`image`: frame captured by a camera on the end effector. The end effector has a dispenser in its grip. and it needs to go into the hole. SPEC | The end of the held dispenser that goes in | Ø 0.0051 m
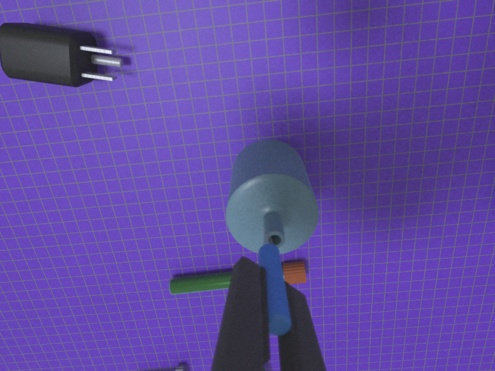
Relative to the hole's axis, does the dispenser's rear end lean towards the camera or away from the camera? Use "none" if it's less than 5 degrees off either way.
none
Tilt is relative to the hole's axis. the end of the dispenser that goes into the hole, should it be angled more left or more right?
right
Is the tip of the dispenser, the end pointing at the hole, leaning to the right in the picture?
No
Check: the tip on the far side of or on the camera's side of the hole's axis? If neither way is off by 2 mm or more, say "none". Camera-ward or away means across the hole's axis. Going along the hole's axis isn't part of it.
camera's side
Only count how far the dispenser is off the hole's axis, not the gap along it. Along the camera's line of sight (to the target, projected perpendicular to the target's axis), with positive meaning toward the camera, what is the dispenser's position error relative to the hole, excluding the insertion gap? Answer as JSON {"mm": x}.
{"mm": 7.5}
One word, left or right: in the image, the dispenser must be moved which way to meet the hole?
right
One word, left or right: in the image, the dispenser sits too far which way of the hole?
left
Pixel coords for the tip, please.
(266, 228)
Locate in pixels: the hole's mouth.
(274, 240)
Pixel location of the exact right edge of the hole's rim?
(281, 239)
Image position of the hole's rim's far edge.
(275, 245)
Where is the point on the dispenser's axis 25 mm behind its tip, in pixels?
(270, 264)
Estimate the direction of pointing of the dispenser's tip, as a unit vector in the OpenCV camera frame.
[-0.02, -0.39, 0.92]
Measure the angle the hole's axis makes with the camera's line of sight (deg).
34
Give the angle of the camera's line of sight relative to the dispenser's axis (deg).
30
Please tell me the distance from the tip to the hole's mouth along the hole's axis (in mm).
2.2
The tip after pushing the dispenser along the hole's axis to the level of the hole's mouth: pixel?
(265, 226)
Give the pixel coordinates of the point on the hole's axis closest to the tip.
(274, 243)
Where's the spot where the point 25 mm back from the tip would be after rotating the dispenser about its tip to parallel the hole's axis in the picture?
(268, 265)
